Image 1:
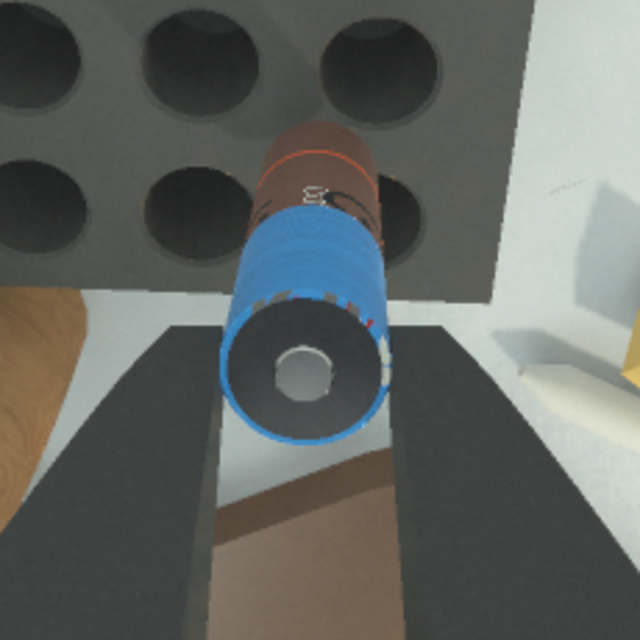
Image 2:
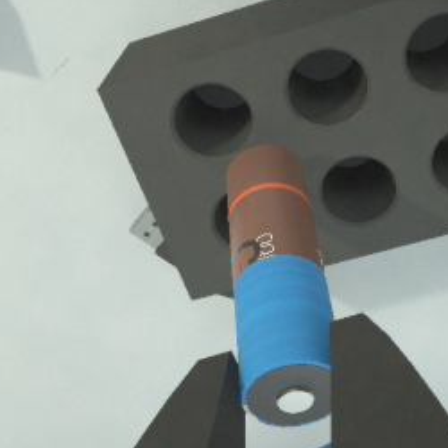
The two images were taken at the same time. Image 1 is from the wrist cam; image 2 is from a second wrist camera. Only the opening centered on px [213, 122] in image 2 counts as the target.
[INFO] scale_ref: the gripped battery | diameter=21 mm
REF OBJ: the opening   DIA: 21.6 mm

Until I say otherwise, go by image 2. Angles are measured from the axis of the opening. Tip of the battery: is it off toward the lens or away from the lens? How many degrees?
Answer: Toward the lens, 10°

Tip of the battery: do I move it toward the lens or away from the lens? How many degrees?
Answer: Away from the lens, 10°

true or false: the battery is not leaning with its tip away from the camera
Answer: true

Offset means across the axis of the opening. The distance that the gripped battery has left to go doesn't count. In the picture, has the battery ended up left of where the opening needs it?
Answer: No

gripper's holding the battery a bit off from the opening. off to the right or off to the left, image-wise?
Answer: to the right

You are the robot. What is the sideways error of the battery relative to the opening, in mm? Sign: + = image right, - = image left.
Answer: +16.0 mm

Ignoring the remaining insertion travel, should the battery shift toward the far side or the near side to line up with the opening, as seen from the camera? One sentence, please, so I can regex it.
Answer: It should shift toward the near side.

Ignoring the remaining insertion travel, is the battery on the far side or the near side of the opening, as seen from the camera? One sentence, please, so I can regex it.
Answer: It is on the far side.

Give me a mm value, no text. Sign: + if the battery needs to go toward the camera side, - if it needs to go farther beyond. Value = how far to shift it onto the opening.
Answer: 9.6

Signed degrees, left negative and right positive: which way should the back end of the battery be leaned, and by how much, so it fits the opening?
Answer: -8°

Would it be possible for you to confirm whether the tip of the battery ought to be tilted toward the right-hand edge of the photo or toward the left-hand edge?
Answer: It ought to be tilted toward the right-hand edge.

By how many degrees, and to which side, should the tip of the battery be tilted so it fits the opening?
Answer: 8° to the right
